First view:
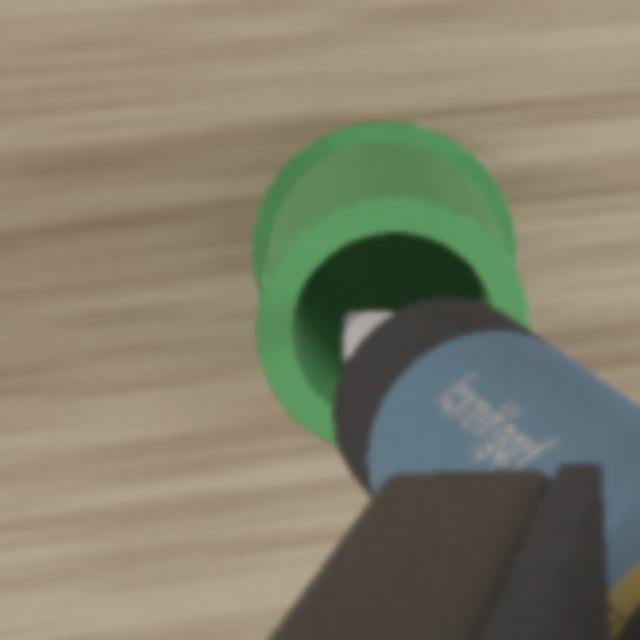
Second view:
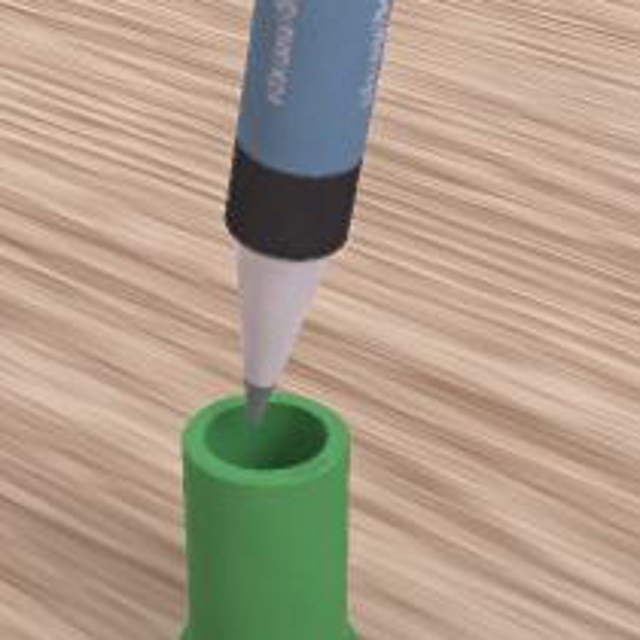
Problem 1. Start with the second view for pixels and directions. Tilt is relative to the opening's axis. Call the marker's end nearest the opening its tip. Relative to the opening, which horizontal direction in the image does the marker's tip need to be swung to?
Right
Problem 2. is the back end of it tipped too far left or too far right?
right
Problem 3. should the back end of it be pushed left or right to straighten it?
left
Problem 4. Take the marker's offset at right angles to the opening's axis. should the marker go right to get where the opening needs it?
yes
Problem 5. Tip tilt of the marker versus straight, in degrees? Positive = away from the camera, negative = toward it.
+7°
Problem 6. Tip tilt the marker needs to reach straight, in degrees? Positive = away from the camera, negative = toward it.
-7°
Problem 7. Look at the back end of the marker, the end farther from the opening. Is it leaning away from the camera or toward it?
Toward it
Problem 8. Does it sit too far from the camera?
Yes.
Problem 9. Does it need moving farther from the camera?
No.
